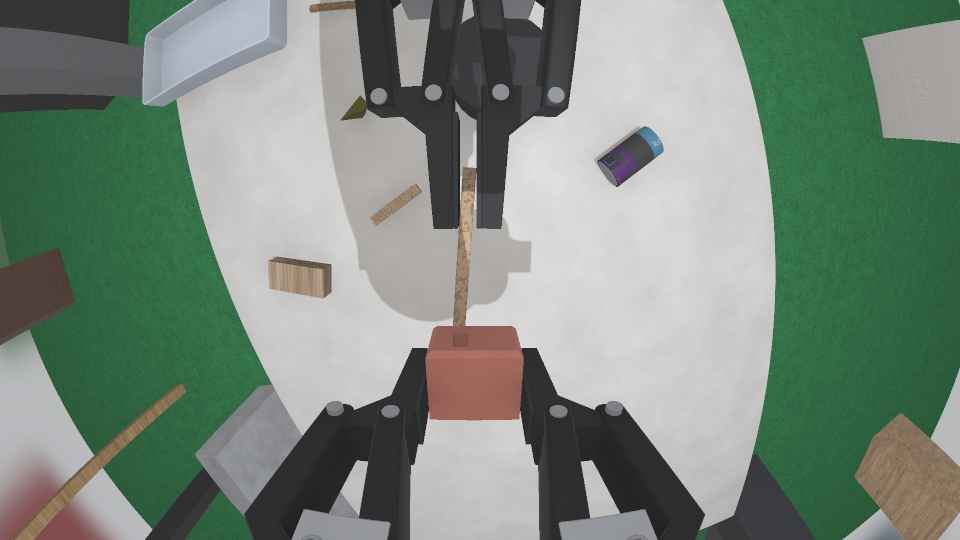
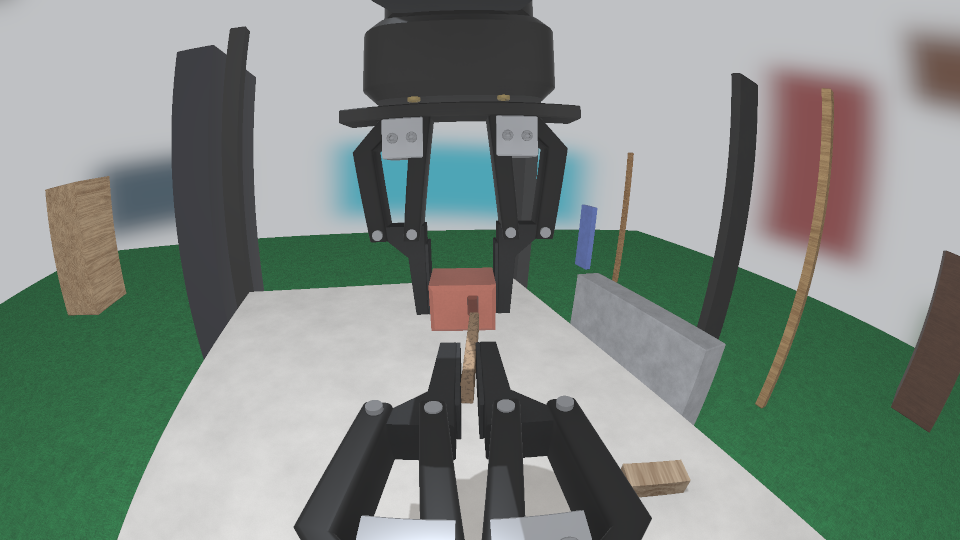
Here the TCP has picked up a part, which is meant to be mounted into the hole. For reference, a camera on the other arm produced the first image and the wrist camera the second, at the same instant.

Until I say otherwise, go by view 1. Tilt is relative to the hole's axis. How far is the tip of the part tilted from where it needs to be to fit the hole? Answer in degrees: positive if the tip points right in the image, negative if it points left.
-4°

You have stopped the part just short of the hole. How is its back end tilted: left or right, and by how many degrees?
Right, 4°

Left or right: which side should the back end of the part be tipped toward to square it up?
Left

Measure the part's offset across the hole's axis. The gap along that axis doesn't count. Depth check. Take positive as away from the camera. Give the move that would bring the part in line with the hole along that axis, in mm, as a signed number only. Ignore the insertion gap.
-5.7

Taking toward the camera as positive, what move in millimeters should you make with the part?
5.7 mm
